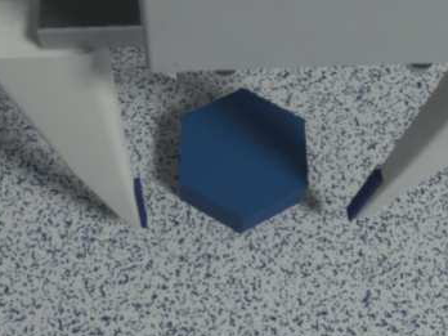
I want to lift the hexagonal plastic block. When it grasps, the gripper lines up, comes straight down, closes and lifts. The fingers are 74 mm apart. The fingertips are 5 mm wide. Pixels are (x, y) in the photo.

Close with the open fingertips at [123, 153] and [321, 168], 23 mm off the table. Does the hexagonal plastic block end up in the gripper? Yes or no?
No
